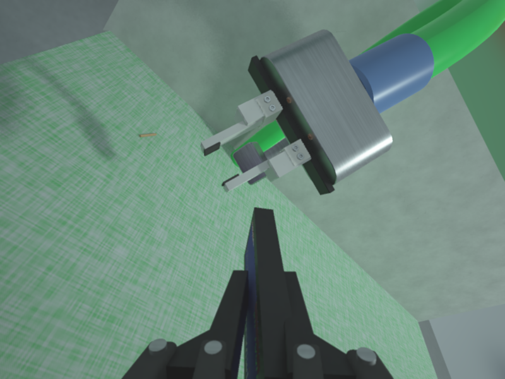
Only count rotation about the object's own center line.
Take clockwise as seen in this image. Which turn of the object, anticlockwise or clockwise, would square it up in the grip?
Anticlockwise
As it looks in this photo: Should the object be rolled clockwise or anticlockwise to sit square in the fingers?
Anticlockwise
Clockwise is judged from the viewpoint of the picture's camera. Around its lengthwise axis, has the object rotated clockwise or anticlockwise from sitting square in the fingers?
Clockwise
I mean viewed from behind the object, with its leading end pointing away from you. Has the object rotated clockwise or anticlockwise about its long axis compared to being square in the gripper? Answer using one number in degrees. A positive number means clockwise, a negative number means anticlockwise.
11.8
